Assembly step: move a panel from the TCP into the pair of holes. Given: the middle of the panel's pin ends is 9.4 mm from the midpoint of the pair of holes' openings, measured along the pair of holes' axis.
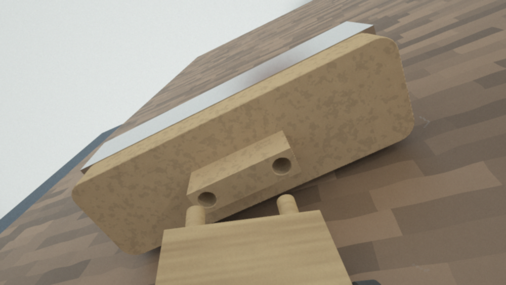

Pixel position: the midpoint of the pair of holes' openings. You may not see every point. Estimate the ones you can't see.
x=243, y=183

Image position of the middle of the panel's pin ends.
x=241, y=205

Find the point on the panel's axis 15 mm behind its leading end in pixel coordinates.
x=245, y=240

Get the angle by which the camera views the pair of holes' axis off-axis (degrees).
34

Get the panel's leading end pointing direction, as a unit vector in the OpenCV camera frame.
[-0.13, -0.55, 0.83]

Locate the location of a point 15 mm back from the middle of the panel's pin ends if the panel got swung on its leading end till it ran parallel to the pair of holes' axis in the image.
x=243, y=236

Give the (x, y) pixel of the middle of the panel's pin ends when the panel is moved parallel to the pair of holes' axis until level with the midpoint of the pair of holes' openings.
x=240, y=189

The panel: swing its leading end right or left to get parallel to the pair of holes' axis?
Right

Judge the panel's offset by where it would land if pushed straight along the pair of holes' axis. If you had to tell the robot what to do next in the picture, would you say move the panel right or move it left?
I'd say move it right.

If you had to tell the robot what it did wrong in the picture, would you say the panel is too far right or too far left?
I'd say it's too far left.

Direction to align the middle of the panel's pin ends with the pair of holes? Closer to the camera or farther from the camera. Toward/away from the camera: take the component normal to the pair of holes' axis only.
Closer

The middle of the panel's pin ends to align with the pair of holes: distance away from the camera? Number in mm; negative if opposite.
-2.6

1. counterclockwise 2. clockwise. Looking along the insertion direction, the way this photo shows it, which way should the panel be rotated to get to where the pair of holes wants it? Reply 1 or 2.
1

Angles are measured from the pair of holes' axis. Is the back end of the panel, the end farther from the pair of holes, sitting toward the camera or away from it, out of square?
Away from it

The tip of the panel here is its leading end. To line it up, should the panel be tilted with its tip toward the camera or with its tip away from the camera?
Tilt it 8° with its tip away from the camera.

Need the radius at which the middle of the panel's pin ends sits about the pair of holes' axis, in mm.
3.1
